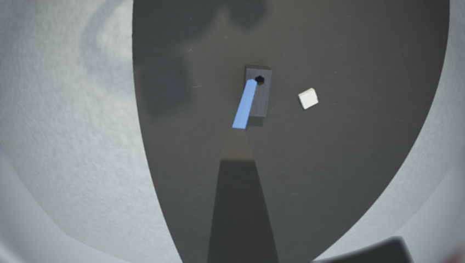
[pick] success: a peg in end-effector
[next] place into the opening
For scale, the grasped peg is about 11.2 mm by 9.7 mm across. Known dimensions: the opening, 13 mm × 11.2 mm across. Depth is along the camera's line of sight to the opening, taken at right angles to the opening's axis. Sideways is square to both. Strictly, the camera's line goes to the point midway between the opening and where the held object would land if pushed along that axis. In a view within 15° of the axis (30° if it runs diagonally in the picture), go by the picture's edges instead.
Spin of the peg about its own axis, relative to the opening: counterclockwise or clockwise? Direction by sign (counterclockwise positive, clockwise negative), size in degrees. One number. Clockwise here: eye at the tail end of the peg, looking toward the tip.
-3
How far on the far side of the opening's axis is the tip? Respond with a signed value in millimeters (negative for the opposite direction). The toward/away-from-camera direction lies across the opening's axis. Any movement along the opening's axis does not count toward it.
-6
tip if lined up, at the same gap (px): [261, 84]
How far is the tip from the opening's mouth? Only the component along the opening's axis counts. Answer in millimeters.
Hard to tell at this size: roughly 6 to 28 mm. A closer look would help.
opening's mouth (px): [259, 80]
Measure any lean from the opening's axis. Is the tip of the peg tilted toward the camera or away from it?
toward
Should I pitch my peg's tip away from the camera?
Yes.
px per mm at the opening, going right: 0.9
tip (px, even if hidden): [251, 83]
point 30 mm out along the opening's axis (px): [263, 88]
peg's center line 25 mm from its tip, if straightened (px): [254, 90]
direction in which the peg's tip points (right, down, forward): [0.25, -0.77, 0.58]
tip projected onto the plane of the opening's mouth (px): [250, 79]
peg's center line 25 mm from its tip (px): [247, 98]
